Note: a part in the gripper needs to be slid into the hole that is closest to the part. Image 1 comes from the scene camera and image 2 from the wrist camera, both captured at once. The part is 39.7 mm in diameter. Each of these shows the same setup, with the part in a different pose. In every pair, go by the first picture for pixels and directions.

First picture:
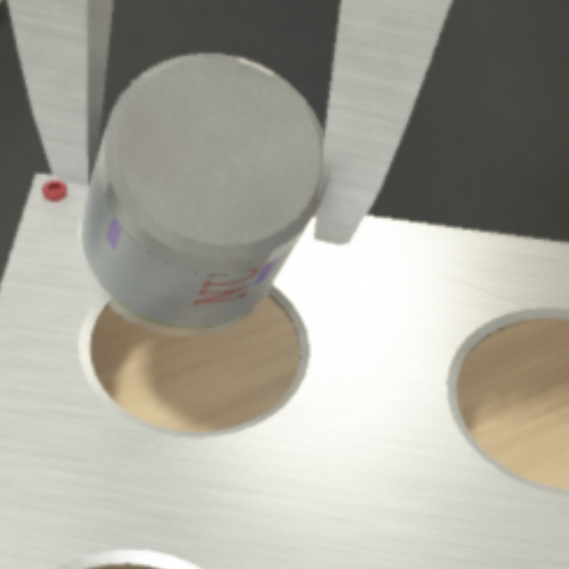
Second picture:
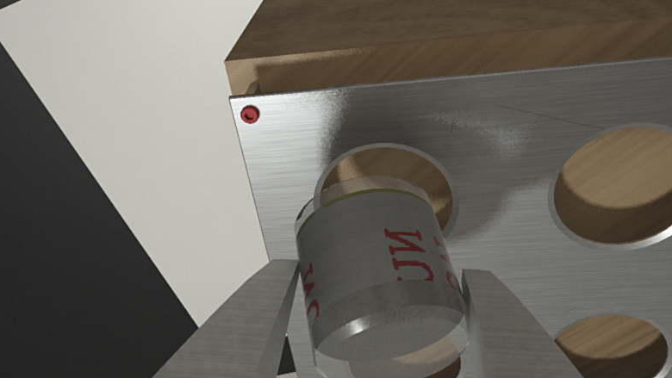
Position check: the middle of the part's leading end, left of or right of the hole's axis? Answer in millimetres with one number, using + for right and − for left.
-4.0
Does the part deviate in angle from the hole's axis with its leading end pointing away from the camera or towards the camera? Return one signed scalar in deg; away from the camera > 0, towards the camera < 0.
20
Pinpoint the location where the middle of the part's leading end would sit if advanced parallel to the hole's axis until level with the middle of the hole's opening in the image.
[176, 305]

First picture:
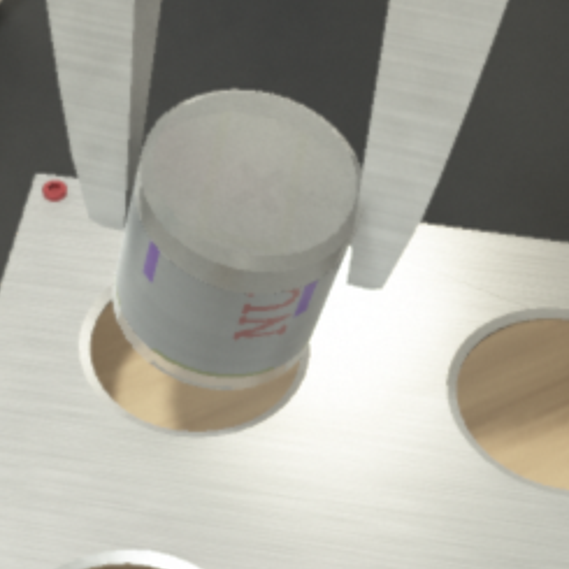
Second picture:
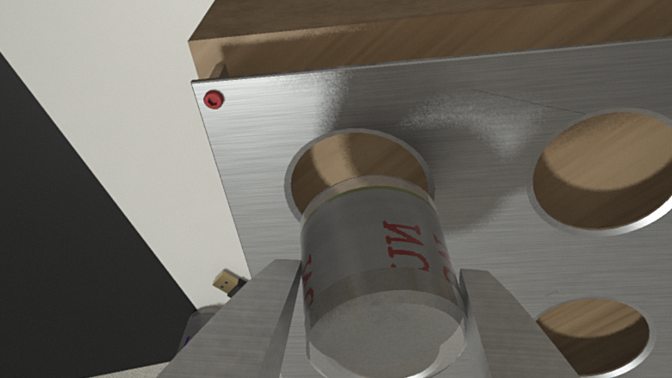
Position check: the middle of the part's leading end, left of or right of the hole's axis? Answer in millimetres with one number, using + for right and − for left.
3.3
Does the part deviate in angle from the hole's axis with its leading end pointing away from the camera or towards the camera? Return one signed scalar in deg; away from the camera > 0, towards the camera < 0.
7
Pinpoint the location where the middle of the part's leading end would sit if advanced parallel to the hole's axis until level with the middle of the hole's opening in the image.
[211, 350]

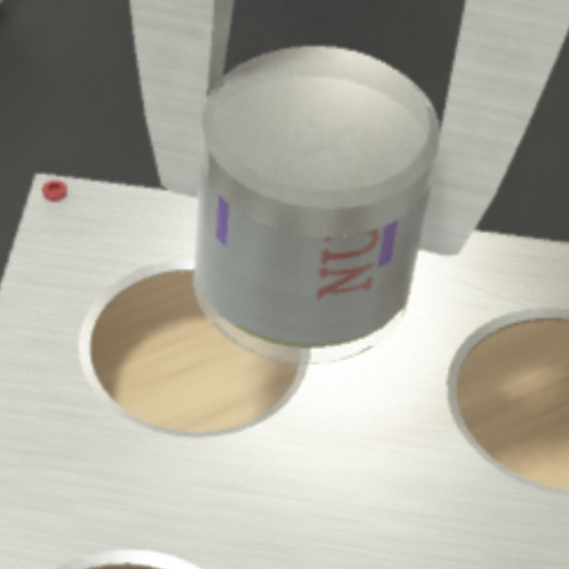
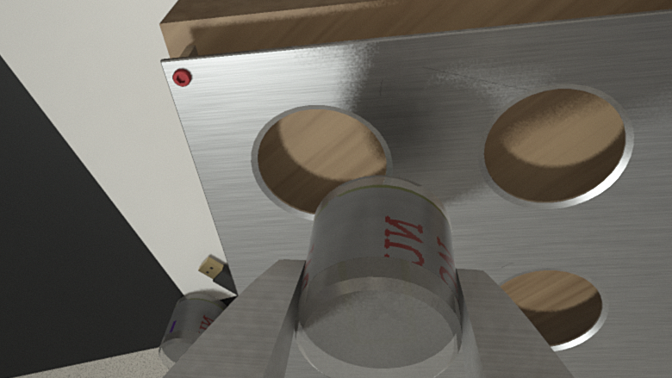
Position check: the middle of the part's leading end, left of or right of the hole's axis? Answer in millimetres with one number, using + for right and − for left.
19.3
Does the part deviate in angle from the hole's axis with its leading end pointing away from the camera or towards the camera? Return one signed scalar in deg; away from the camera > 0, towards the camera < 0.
-1
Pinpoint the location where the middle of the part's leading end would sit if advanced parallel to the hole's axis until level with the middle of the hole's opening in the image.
[291, 376]

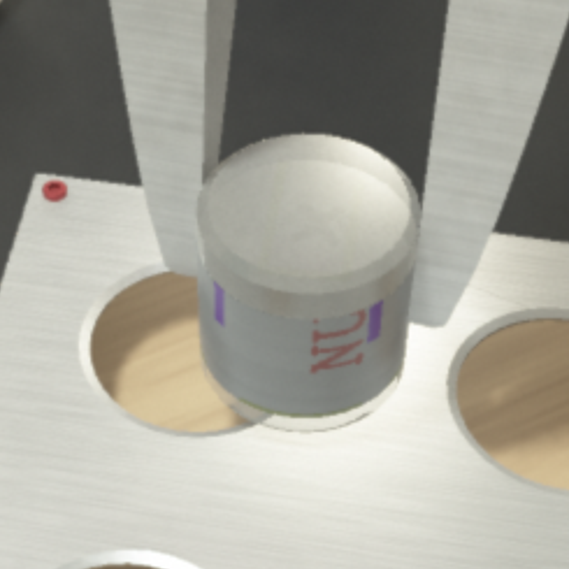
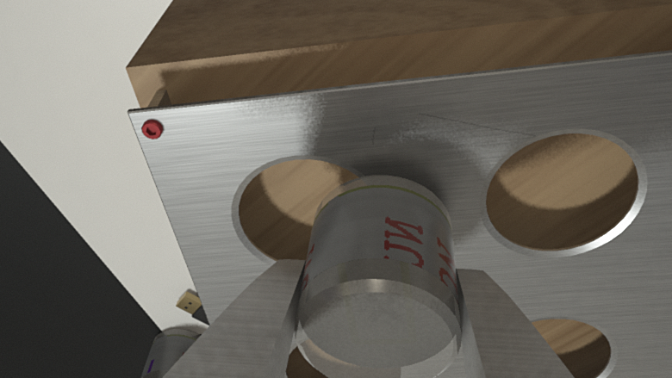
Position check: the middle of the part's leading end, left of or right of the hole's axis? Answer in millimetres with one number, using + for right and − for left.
21.1
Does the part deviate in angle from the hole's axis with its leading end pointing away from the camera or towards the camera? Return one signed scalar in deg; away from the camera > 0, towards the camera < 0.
0
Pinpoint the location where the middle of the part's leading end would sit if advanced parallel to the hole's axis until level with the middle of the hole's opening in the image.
[300, 368]
